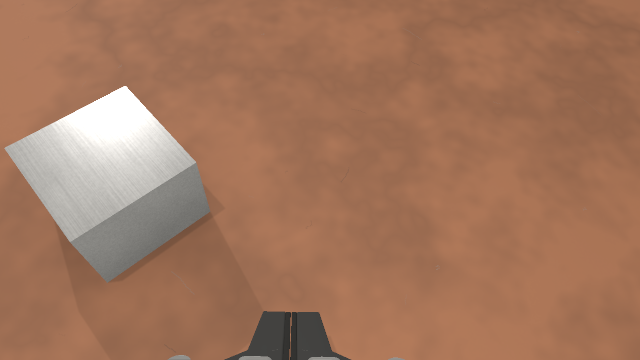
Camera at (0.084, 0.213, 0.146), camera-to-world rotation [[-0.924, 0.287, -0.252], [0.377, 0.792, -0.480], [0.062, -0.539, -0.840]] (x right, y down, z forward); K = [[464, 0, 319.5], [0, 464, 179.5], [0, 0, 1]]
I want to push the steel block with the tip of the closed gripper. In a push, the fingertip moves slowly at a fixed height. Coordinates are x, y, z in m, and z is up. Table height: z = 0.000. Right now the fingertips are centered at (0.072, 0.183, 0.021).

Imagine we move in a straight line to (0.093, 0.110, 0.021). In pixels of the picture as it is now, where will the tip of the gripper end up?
(151, 146)

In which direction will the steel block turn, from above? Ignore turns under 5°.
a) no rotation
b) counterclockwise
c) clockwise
b
